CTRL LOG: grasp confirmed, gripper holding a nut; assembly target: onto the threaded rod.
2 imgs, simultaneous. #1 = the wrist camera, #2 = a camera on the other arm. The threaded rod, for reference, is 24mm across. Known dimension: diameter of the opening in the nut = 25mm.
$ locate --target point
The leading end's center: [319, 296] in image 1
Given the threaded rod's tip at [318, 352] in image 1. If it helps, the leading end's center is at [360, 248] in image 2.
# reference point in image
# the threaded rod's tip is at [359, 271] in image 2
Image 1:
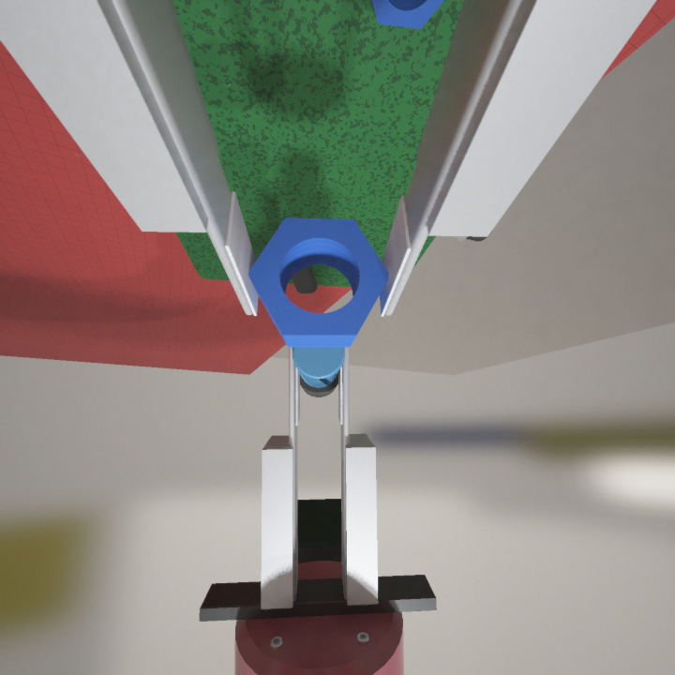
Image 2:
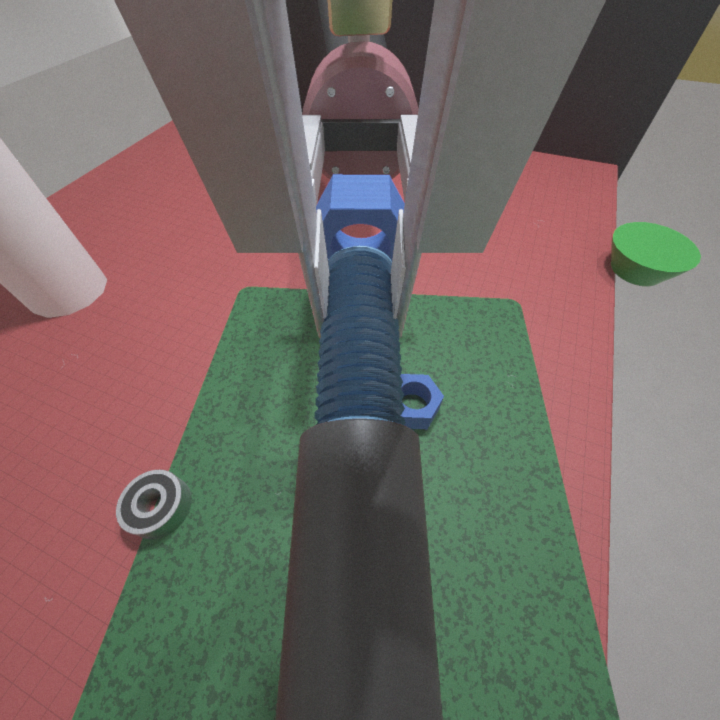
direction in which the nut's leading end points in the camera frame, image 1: [-0.06, 0.21, 0.98]
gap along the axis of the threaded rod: 28.0 mm
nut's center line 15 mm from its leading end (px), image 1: [319, 281]
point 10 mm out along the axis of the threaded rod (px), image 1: [318, 347]

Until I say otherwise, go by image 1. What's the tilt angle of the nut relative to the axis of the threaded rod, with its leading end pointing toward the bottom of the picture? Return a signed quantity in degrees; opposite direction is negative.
0

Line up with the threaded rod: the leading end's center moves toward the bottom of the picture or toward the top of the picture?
down
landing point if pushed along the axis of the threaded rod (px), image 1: [319, 316]
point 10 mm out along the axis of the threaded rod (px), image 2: [359, 249]
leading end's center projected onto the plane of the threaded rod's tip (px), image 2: [360, 302]
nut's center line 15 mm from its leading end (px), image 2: [361, 224]

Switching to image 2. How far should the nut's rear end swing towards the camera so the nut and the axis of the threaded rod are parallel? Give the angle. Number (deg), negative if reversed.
0
